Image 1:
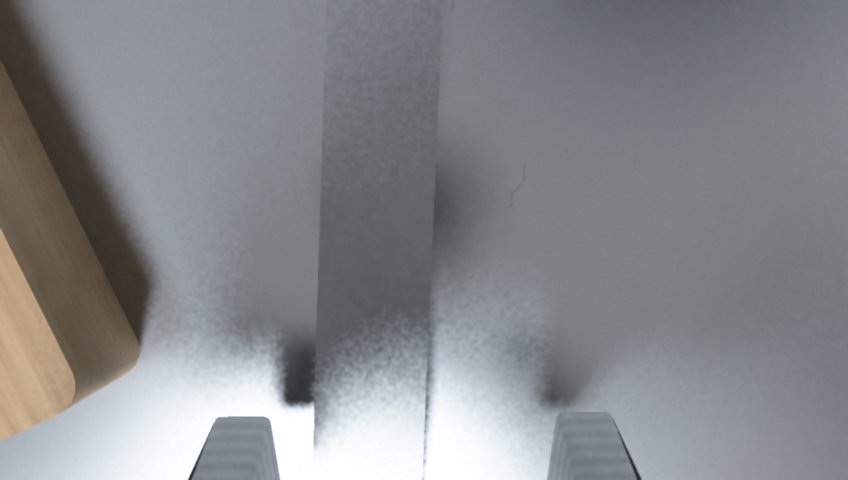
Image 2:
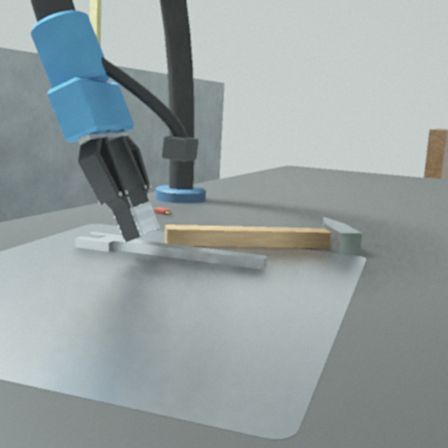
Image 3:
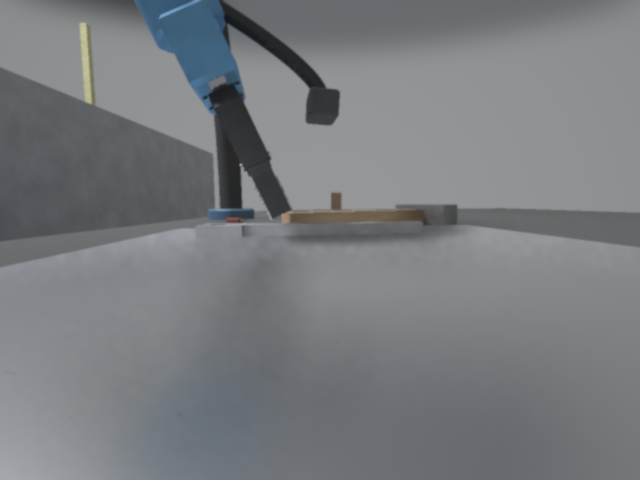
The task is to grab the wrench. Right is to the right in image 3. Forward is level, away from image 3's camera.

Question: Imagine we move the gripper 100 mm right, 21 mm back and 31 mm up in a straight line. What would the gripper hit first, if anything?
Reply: Nothing
